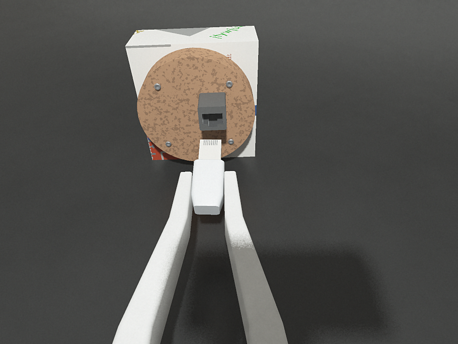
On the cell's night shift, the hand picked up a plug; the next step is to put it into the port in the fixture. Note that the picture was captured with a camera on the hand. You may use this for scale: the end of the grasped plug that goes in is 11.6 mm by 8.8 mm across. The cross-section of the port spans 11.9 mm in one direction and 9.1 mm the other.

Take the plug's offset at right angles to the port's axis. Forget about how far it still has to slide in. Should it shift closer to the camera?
Yes
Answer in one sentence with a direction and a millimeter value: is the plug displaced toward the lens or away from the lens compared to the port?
It is displaced 4.5 mm away from the lens.
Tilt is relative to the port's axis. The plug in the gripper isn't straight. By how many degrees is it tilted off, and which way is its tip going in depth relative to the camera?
18°, tip toward the camera
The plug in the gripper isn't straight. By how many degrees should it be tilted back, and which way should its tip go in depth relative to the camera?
18°, tip away from the camera
